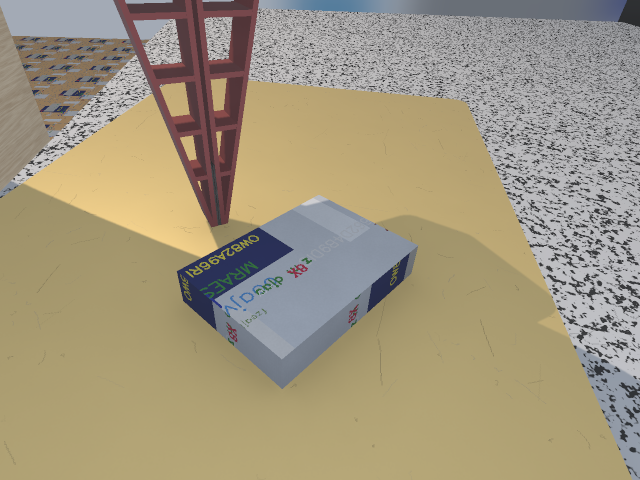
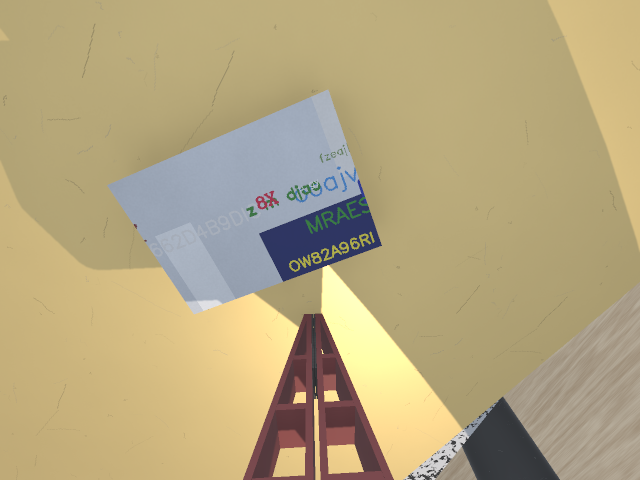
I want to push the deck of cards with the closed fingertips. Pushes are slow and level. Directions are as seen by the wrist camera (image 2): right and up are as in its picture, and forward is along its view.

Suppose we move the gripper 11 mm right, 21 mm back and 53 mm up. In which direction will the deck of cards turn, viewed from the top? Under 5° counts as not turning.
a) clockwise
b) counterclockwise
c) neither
b
